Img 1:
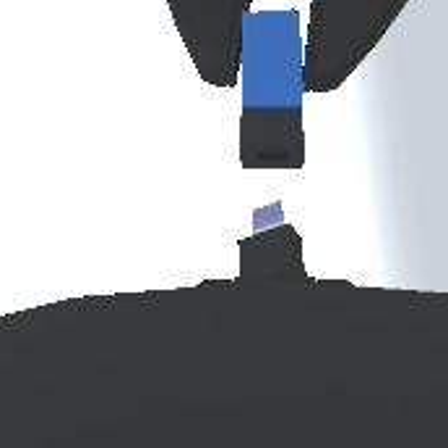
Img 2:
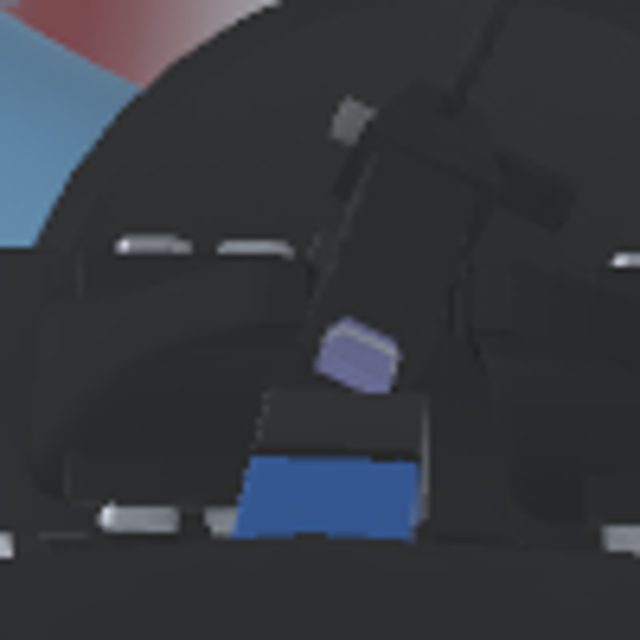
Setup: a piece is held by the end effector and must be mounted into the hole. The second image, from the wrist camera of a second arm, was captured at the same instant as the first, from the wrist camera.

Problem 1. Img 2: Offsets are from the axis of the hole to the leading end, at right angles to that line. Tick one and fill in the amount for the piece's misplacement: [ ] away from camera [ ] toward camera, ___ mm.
Away from camera, 1 mm

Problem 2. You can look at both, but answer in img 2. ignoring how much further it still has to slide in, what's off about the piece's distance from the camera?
it's too far

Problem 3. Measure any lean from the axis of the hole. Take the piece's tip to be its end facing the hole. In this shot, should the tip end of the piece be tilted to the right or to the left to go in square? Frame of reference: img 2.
It should be tilted to the right.

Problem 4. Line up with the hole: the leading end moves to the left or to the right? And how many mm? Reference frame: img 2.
0 mm

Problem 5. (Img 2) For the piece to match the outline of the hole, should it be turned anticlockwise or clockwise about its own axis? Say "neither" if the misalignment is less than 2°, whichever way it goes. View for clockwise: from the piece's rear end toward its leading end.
Clockwise

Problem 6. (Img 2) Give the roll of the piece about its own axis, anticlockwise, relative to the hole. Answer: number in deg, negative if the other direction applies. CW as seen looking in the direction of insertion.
25
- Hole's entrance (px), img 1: [272, 156]
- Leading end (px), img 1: [268, 207]
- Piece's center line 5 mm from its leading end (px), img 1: [270, 242]
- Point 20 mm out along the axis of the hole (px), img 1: [272, 296]
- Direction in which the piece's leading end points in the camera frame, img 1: [-0.05, -0.70, 0.71]
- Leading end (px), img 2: [354, 377]
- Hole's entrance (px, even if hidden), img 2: [348, 435]
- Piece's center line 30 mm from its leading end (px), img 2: [425, 162]
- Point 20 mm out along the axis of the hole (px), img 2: [381, 262]
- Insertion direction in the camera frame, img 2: [-0.10, 0.33, -0.94]
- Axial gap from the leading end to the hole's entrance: 9 mm
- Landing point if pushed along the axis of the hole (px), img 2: [338, 458]
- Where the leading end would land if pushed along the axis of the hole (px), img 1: [268, 149]

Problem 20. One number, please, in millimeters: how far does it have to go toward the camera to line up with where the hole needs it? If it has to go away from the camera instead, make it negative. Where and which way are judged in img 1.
-1 mm
